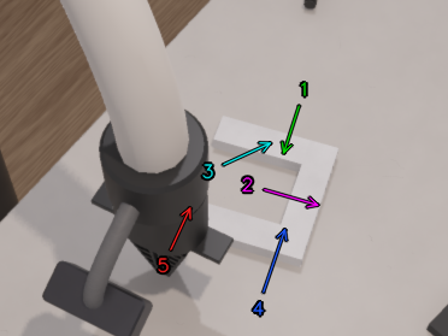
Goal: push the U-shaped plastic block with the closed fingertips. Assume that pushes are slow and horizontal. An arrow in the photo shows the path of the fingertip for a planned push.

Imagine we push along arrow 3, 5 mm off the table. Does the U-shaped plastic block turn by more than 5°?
Yes.
